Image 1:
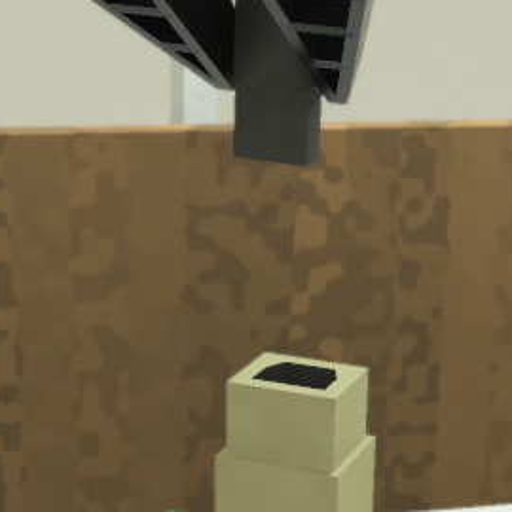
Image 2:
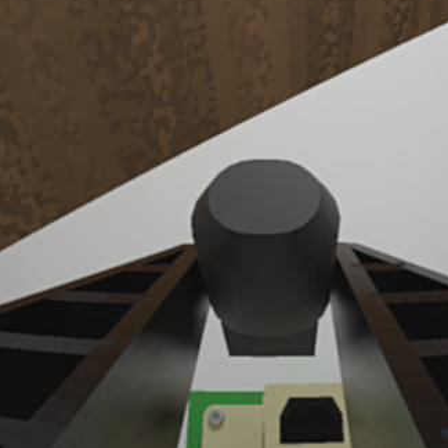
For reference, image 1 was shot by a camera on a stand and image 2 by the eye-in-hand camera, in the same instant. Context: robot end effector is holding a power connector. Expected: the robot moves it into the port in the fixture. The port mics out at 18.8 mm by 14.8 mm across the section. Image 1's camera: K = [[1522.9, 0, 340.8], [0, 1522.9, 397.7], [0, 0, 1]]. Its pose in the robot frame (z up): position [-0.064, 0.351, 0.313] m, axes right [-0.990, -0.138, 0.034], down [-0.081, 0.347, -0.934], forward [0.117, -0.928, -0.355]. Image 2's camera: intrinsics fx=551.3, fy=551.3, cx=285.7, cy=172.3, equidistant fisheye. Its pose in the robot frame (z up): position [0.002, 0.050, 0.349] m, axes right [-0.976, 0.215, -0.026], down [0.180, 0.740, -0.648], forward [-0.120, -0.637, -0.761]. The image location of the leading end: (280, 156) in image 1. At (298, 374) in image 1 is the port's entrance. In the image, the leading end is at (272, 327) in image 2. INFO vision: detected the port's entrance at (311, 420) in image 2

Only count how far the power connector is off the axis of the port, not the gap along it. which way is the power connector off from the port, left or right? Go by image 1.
left
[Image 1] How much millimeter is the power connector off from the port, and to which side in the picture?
5.6 mm to the left
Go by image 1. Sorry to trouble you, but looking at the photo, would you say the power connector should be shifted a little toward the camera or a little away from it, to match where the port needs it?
toward
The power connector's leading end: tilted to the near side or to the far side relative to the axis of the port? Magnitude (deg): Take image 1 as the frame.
0 deg
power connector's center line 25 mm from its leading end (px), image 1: (284, 48)
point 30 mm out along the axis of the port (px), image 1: (302, 254)
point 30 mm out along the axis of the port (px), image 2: (313, 389)
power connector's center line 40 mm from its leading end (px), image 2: (265, 222)
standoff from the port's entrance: 50.9 mm
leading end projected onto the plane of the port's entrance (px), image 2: (280, 395)
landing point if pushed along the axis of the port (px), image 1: (276, 359)
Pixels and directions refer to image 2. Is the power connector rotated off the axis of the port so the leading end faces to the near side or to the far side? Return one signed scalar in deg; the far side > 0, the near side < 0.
0
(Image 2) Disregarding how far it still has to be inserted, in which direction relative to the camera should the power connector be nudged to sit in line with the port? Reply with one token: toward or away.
toward
